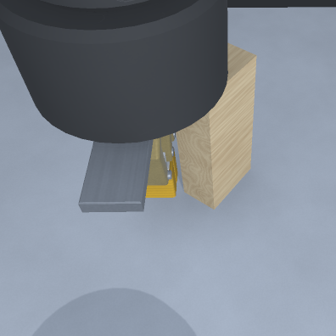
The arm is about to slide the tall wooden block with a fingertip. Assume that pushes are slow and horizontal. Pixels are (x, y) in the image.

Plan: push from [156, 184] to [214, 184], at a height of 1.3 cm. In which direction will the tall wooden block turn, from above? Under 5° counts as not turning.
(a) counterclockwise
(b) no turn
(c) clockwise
a
